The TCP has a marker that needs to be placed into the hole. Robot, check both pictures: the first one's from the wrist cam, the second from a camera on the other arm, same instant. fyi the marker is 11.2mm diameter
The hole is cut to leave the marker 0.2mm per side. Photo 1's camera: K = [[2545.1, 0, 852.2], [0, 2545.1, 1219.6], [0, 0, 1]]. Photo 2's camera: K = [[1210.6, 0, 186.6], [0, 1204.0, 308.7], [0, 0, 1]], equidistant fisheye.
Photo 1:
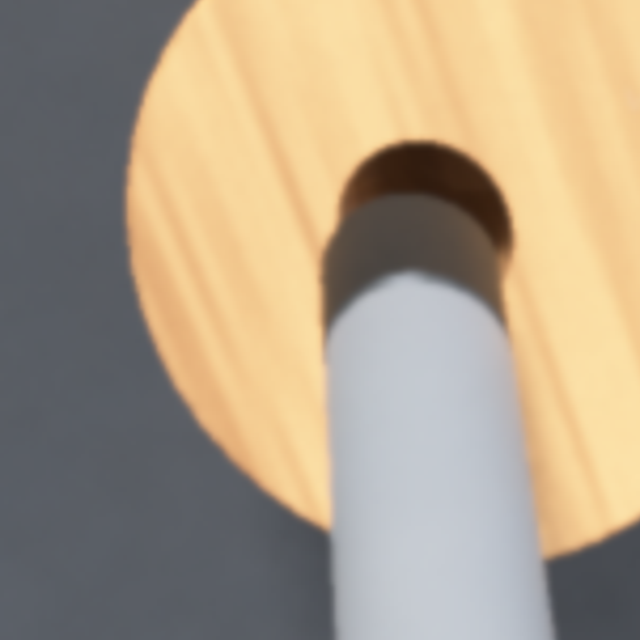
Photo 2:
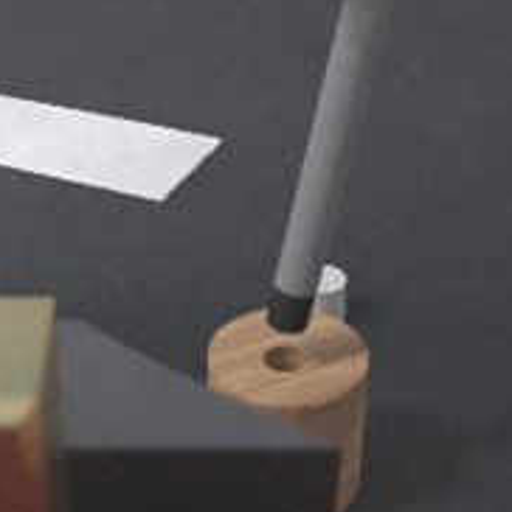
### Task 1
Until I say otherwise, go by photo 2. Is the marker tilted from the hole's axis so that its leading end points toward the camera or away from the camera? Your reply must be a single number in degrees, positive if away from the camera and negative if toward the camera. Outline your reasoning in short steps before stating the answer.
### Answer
If it were straight, the marker would be seen about 53° from end-on
It's seen about 64° from end-on
Its back end leans 64 - 53 = 11° away from the camera, so its leading end points toward the camera
Final answer: -11
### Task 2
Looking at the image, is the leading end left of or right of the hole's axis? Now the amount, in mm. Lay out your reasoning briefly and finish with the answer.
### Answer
Leading end at [285, 326], hole at [284, 358]
Gap along the axis ≈ 10.6 mm
Pushed straight in, it lands at [284, 358]
Its miss has a component of 0.0 px right
Scale that way ≈ 3.82 px/mm
Offset = 0.0 / 3.82 = 0.0 mm
Final answer: 0.0 mm
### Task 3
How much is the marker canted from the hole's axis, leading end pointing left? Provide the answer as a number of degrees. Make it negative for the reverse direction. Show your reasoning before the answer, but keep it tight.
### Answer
Leading end at [285, 326]
50 mm back along its center line: [332, 145]
If it were straight, that would be at [288, 155]
The difference has a component of 44.3 px right
At about 4.22 px/mm, that's 44.3 / 4.22 = 10.5 mm
Its back end leans asin(10.5 / 50) = 12° that way, so its leading end points left
Final answer: 12
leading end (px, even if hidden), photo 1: [410, 273]
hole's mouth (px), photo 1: [425, 233]
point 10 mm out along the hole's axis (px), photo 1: [411, 271]
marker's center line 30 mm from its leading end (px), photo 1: [436, 548]
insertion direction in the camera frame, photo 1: [-0.05, -0.56, 0.83]
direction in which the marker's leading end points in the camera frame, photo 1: [-0.16, -0.74, 0.65]
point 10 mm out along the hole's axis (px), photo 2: [285, 328]
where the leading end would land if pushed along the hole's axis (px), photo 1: [425, 233]
